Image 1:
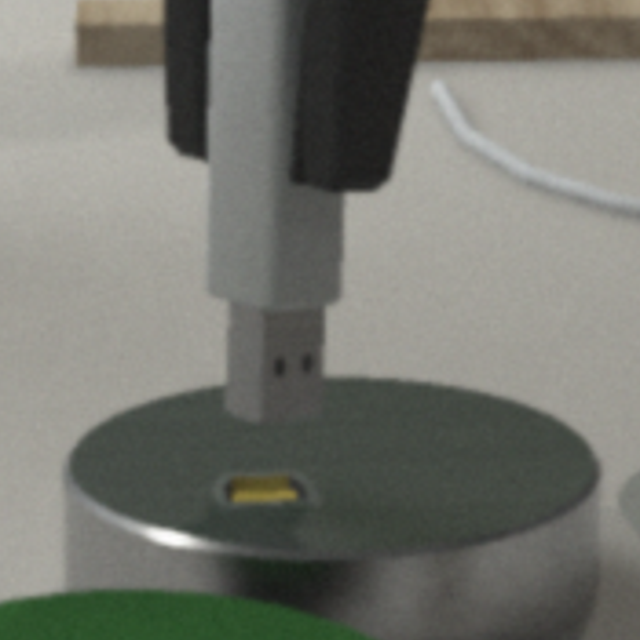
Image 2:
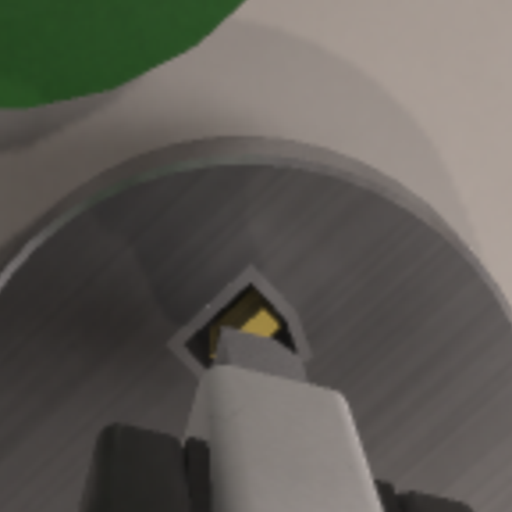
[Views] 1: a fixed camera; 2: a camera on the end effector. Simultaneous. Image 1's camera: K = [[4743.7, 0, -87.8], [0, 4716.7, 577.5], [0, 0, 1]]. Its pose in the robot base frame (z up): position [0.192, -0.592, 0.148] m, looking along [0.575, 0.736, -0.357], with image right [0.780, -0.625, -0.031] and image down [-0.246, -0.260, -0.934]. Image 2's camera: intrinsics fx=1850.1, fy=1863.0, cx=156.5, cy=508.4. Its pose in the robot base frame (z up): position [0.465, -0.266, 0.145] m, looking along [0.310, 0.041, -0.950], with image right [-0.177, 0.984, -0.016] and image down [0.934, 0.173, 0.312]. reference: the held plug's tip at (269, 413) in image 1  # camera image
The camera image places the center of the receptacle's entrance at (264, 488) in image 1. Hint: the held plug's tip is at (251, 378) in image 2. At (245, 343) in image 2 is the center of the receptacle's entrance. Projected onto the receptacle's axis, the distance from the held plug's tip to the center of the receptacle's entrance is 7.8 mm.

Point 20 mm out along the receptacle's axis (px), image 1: (263, 303)
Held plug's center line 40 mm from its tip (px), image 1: (281, 24)
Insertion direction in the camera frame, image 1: [0.03, 0.93, 0.36]
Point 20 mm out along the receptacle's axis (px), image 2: (252, 401)
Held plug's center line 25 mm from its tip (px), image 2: (276, 499)
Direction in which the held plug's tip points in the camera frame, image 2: [-0.03, -0.42, 0.91]
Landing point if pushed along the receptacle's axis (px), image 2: (248, 356)
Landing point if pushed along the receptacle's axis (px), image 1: (269, 485)

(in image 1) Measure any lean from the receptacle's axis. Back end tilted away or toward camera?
away

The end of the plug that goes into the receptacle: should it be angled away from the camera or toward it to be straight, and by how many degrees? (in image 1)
Away from the camera, 7°

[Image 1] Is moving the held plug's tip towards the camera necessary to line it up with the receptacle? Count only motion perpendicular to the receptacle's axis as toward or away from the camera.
Yes

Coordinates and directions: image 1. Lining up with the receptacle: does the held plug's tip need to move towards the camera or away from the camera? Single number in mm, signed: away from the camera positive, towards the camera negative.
-1.1

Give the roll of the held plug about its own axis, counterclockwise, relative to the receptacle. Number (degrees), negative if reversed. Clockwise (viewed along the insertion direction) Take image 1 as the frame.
32

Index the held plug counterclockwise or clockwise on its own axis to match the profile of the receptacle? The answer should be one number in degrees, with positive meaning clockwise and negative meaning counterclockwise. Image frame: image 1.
32

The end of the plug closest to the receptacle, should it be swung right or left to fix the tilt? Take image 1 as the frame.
It should be swung right.

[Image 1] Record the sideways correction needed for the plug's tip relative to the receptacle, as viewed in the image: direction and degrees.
Right, 2°
